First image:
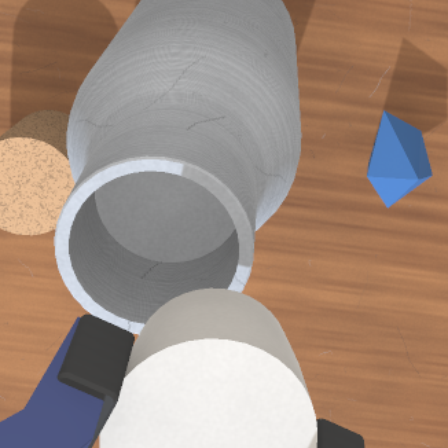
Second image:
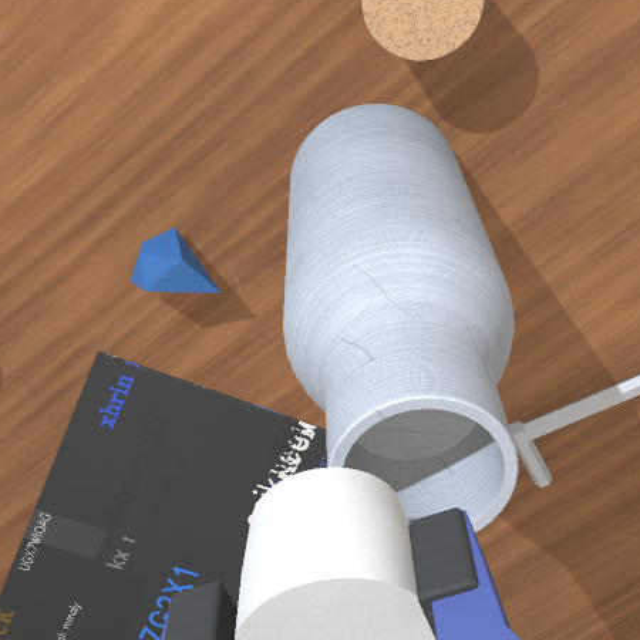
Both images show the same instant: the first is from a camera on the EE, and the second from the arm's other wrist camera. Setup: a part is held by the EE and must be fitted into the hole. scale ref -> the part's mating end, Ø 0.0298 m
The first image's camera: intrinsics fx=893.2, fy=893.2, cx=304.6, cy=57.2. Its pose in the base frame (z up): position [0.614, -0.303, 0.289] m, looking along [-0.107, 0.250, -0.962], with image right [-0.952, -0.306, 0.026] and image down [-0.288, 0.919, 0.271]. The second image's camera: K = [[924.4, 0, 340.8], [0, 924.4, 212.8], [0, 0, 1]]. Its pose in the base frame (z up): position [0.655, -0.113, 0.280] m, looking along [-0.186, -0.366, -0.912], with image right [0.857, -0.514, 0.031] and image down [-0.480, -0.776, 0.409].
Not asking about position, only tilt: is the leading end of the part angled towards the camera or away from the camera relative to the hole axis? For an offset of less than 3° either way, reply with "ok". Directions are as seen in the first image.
Away

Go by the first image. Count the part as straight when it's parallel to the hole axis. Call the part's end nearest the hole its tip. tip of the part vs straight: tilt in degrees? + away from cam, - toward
+7.4°

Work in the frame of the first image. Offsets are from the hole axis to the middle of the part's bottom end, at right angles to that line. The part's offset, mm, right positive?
14 mm

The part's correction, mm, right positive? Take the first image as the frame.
-14 mm

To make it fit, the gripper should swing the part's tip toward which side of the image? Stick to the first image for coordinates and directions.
Right

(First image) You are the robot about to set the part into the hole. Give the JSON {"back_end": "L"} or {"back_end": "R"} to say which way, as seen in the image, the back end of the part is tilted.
{"back_end": "R"}

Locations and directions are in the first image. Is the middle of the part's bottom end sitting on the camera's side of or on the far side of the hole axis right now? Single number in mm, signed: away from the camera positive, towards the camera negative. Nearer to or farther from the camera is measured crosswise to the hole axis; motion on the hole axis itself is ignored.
12
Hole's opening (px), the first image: (154, 249)
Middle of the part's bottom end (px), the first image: (212, 361)
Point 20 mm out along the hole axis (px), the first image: (137, 310)
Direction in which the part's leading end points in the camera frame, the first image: [-0.09, -0.15, 0.98]
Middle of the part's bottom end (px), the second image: (327, 522)
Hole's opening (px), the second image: (423, 476)
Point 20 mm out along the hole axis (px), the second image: (436, 556)
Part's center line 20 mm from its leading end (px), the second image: (336, 625)
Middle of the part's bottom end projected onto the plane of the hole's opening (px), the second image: (326, 472)
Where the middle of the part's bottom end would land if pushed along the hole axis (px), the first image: (217, 320)
